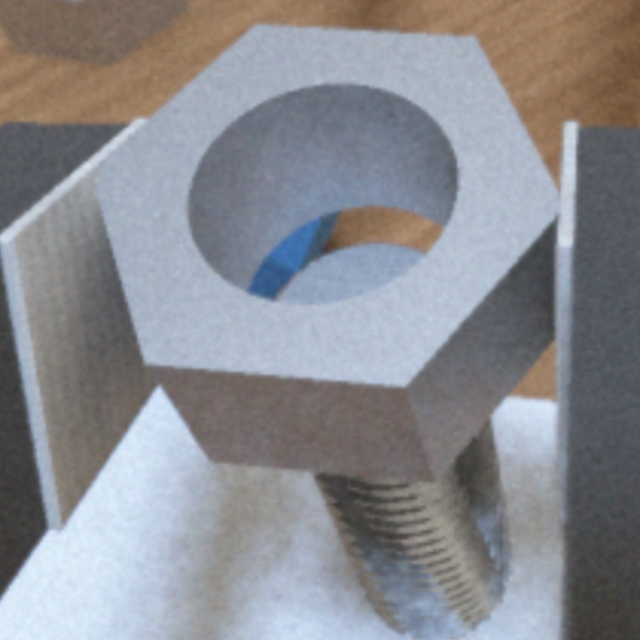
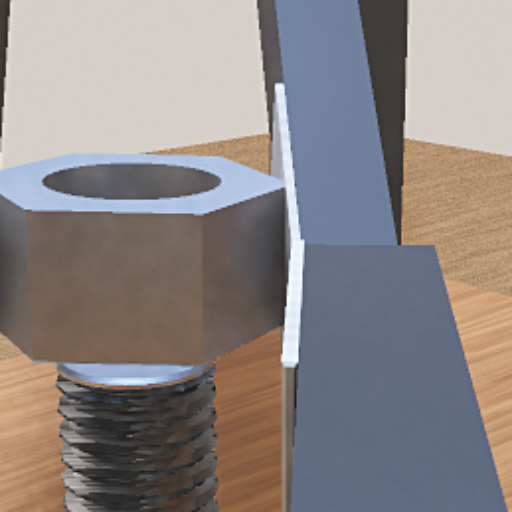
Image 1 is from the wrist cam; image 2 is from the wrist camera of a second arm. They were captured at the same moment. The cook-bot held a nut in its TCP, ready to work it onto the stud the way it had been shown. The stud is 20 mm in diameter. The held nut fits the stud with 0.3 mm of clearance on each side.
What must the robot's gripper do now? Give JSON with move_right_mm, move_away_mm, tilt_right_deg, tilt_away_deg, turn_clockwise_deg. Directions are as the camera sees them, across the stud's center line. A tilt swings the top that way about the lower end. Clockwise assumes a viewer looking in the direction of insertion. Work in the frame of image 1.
{"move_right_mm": 0.1, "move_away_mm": -0.2, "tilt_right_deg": 1, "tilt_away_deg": -1, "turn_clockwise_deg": 0}
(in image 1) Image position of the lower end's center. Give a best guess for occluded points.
x=361, y=303
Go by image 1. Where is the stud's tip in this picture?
x=369, y=328
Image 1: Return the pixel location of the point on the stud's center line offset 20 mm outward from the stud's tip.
x=332, y=198
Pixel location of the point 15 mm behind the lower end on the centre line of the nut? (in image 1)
x=328, y=203
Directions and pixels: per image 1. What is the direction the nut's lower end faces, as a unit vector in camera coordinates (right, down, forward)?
[0.05, 0.54, 0.84]
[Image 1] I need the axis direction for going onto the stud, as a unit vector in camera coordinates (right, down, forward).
[0.02, 0.54, 0.84]
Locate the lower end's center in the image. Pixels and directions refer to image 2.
x=134, y=320
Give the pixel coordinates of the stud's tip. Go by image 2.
x=135, y=352
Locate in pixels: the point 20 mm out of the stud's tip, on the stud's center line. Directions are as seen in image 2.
x=128, y=190
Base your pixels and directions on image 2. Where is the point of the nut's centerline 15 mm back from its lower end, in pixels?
x=132, y=197
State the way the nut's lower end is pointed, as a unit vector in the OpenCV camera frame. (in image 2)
[-0.02, 0.94, 0.35]
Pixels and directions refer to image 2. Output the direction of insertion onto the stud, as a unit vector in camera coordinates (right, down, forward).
[0.00, 0.94, 0.35]
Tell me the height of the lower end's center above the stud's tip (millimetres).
4.2 mm
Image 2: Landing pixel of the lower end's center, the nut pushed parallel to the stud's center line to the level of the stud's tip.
x=136, y=353
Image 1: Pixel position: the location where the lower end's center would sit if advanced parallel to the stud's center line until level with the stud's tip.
x=368, y=327
